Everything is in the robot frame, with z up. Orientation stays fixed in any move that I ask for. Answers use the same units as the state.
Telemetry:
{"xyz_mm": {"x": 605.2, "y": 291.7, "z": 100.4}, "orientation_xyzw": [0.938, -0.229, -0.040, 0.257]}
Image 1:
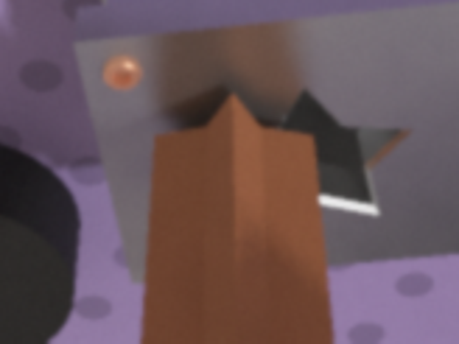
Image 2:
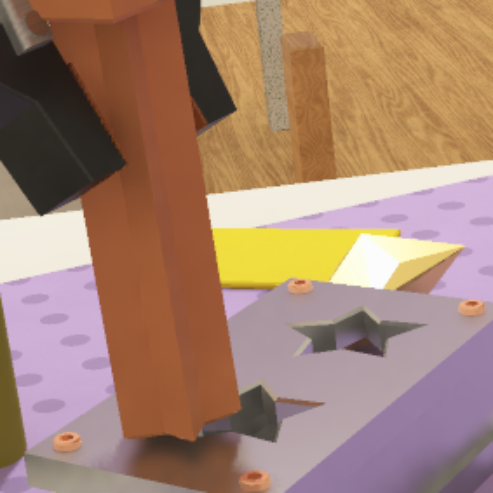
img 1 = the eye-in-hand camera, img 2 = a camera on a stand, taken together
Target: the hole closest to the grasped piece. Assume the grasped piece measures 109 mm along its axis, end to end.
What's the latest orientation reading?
[0.938, -0.229, -0.040, 0.257]

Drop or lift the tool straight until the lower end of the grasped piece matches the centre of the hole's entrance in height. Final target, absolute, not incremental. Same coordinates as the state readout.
{"x": 605.2, "y": 291.7, "z": 98.8}
